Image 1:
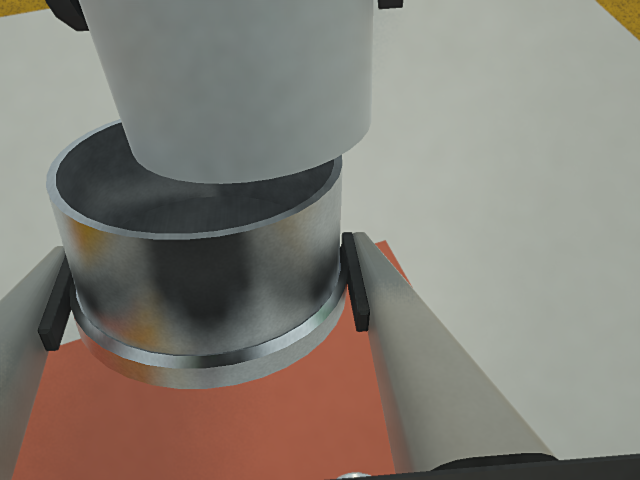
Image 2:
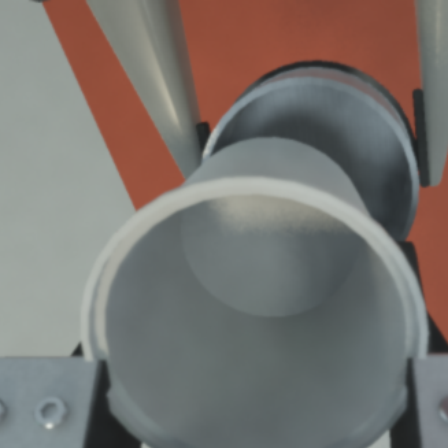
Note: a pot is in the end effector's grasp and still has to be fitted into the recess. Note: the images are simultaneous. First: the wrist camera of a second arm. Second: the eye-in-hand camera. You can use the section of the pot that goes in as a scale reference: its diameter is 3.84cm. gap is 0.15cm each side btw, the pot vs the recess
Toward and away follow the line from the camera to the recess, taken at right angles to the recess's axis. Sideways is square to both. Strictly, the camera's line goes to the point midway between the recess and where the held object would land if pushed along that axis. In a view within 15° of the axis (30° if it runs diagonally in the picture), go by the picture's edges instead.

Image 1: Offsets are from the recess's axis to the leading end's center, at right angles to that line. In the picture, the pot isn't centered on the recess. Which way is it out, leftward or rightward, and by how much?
Rightward, 8.7 mm
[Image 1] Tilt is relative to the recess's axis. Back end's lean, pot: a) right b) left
b
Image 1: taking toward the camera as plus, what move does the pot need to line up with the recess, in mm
+5.8 mm
